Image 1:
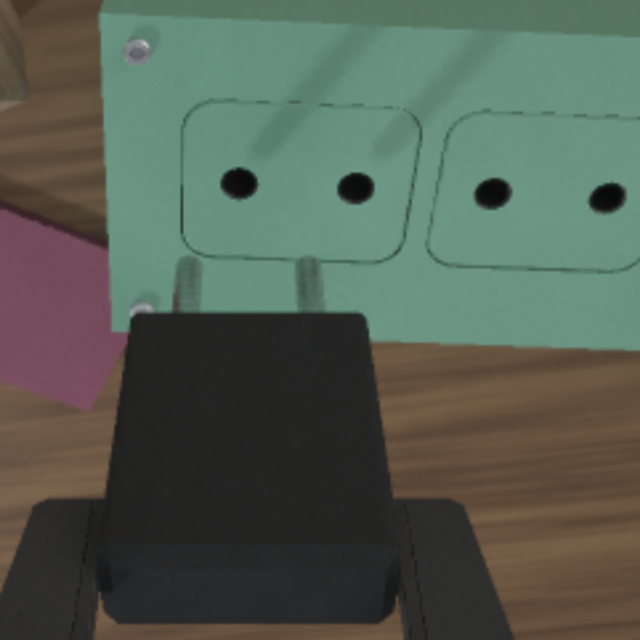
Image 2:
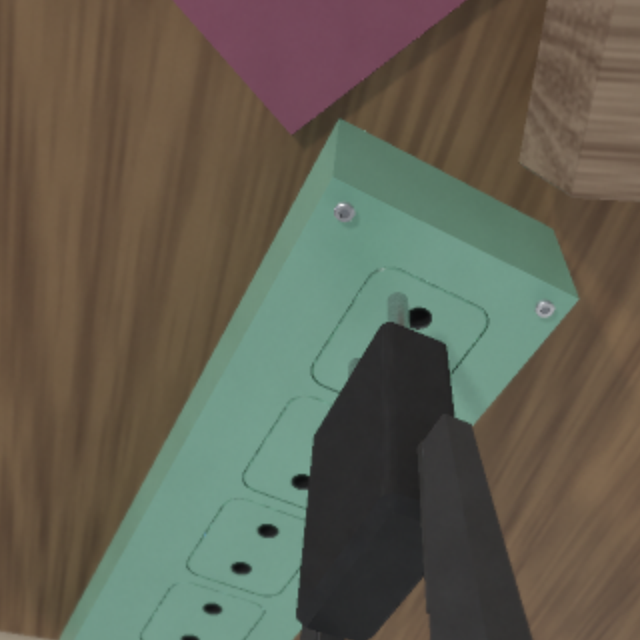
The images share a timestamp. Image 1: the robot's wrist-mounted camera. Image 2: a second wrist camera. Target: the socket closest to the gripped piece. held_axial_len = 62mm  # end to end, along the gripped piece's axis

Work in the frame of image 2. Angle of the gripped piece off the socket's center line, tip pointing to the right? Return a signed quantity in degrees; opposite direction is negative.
0
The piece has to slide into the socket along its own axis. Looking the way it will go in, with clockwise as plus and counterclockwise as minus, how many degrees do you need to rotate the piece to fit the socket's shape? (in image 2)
+3°
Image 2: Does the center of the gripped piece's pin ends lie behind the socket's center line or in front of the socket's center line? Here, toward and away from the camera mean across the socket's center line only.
in front
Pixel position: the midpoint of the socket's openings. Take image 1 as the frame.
[297, 186]
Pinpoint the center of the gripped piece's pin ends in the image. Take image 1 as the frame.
[248, 264]
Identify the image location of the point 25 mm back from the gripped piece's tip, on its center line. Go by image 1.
[248, 371]
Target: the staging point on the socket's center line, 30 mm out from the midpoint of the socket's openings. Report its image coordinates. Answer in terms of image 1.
[306, 302]
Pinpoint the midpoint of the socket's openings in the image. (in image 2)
[397, 347]
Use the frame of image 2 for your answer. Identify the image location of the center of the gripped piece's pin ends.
[377, 332]
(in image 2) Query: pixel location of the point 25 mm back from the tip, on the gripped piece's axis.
[377, 413]
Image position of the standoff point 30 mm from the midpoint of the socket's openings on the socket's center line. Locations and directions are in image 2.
[400, 440]
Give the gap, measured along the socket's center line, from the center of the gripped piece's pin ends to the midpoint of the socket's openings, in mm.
9.2 mm
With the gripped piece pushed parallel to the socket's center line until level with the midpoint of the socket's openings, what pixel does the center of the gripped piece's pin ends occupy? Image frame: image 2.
[377, 308]
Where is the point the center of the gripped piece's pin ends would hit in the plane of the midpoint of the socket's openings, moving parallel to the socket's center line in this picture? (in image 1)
[248, 231]
